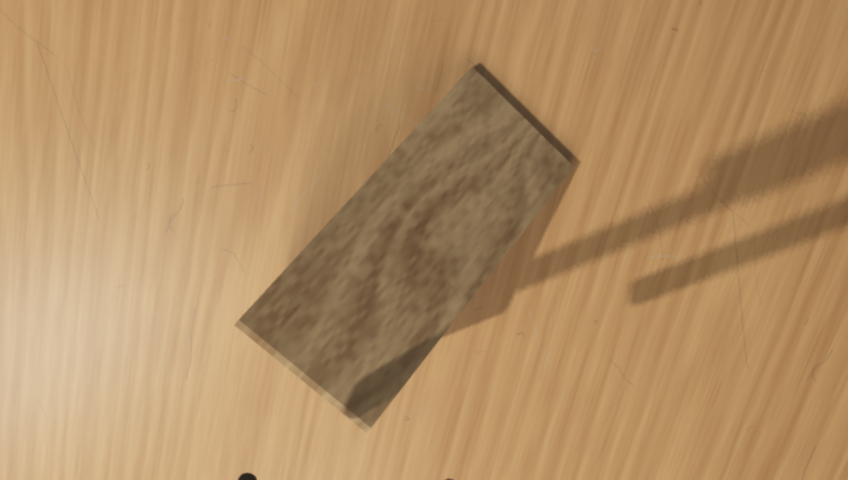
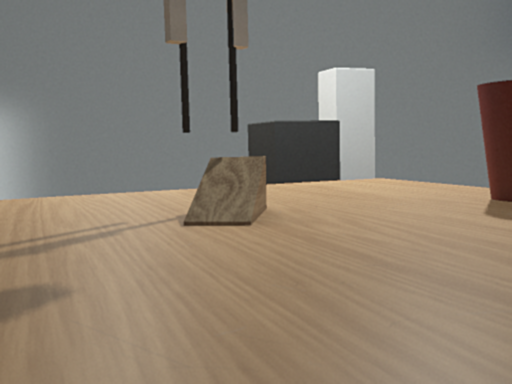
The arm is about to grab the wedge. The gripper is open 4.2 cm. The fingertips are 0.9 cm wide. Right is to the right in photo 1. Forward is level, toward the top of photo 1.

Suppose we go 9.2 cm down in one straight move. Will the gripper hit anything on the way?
Yes
